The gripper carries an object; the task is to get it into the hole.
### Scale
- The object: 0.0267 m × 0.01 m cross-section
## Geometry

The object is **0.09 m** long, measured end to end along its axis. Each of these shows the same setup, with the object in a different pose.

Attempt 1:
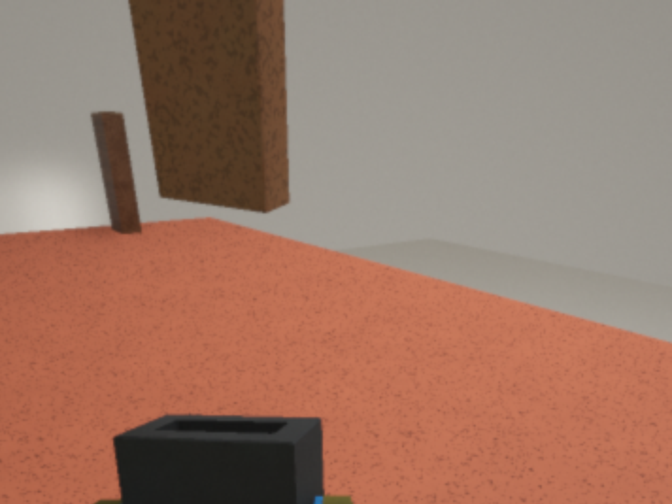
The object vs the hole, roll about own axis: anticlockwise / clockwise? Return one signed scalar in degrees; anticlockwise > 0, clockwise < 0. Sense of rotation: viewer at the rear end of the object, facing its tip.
-12.7
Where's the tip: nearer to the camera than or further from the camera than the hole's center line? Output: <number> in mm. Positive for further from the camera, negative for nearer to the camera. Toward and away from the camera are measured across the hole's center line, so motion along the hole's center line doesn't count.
+9.2
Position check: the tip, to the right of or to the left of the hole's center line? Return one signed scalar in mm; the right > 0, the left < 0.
+4.0
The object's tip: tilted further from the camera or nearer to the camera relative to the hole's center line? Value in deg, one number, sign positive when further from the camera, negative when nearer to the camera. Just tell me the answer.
+21.4
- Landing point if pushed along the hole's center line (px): (239,416)

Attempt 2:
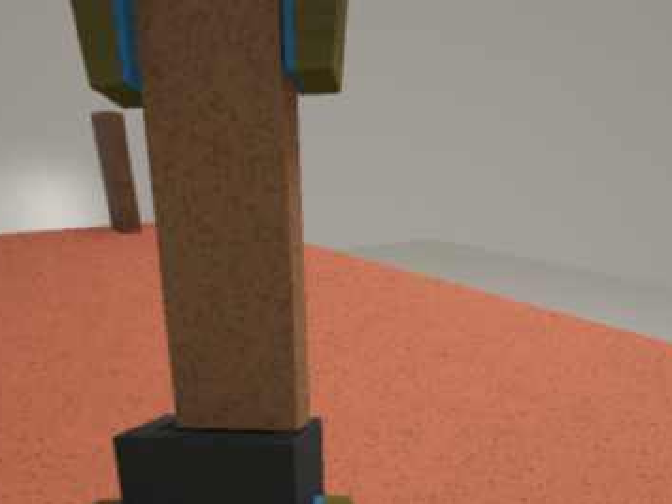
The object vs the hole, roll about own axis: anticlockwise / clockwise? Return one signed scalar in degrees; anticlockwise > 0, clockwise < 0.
+0.4
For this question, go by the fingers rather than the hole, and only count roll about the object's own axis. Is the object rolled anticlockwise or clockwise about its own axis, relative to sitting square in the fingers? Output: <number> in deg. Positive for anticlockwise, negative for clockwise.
-4.9
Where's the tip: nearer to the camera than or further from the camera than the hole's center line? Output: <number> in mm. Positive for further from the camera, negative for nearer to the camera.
-4.2
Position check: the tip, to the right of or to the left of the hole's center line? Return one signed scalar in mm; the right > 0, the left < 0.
+4.6
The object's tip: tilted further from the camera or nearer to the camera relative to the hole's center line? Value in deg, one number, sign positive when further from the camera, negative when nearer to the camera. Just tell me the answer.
0.0
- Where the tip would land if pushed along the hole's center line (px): (244,429)

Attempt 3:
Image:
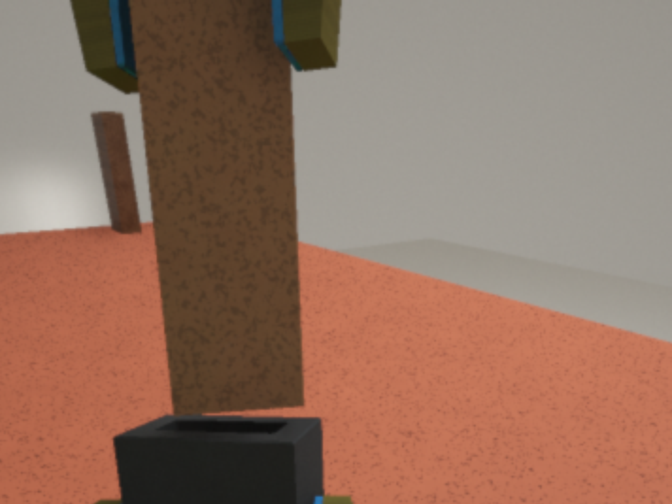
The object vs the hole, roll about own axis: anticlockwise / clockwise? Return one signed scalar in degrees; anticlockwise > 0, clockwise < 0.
+26.9
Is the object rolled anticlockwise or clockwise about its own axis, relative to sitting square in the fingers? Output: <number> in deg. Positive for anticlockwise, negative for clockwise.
+26.9
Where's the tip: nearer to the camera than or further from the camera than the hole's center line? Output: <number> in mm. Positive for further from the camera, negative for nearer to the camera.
-3.4
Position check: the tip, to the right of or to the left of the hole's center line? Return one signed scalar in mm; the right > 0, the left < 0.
+3.8
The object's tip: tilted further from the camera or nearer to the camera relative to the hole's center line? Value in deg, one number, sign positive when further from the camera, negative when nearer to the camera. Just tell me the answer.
0.0
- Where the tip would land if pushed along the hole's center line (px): (240,428)

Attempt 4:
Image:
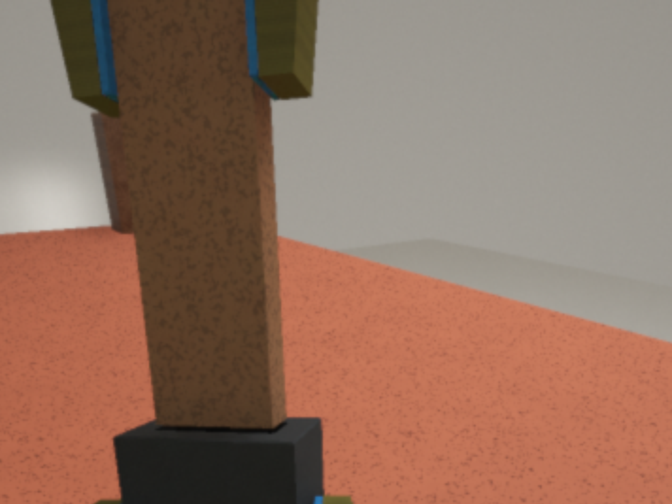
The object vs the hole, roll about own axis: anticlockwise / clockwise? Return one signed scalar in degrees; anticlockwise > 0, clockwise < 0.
0.0
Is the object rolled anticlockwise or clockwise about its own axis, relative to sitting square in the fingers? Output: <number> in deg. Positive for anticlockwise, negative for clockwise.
0.0
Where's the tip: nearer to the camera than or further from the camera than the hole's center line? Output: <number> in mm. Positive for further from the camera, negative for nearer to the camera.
0.0
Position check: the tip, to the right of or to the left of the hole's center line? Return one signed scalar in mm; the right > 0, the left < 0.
0.0
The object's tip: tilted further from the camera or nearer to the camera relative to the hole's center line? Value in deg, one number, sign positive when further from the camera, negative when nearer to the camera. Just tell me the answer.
0.0
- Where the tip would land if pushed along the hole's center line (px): (222,426)

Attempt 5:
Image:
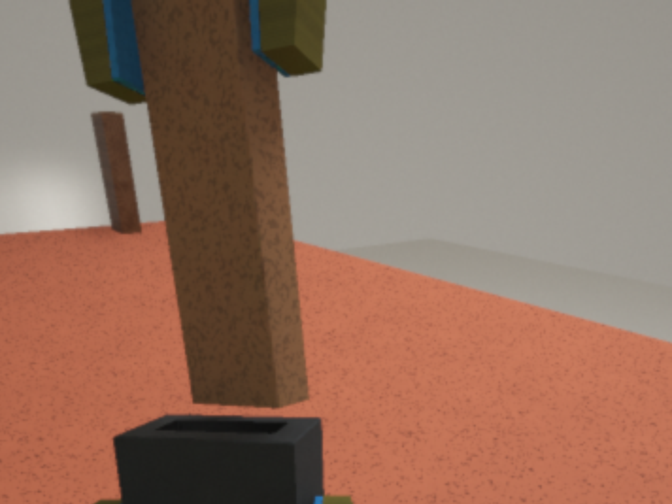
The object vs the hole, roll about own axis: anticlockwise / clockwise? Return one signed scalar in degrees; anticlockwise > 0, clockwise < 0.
-24.4
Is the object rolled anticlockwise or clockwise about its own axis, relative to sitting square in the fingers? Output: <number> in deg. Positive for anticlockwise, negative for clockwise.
-16.4
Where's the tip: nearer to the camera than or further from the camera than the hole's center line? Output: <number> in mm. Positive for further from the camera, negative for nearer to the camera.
0.0
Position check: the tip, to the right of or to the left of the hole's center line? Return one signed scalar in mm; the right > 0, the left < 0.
+6.1
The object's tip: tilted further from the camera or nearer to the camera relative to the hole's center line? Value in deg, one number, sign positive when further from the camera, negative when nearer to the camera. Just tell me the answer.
-1.6
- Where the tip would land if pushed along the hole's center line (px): (250,424)

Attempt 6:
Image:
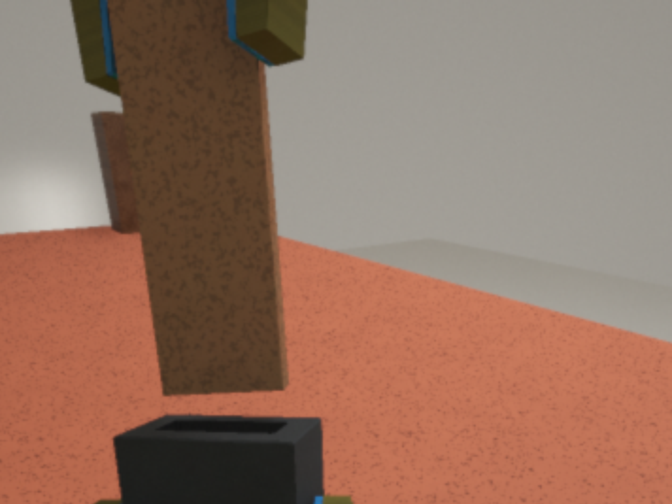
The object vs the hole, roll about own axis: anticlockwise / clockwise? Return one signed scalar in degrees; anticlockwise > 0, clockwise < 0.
+10.2
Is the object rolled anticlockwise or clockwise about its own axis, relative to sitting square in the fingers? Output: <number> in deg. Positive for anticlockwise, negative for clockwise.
+24.3
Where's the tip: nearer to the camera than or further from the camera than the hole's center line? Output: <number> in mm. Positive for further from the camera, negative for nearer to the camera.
+5.0
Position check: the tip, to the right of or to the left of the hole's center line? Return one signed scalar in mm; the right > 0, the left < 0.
+1.8
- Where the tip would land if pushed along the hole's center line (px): (230,420)
